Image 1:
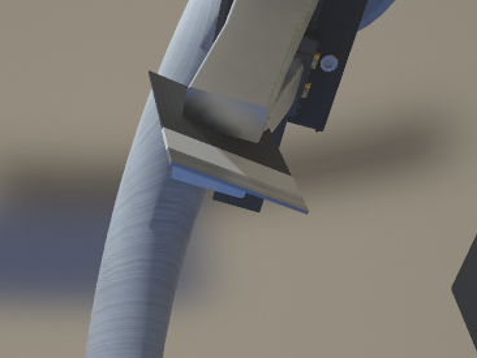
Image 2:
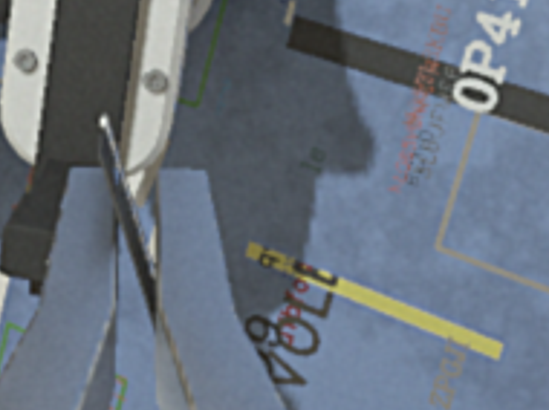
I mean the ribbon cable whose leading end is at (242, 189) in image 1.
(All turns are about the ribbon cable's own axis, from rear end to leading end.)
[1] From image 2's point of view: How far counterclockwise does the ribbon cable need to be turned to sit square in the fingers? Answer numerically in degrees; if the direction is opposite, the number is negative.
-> -18.0

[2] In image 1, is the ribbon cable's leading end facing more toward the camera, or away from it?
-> toward
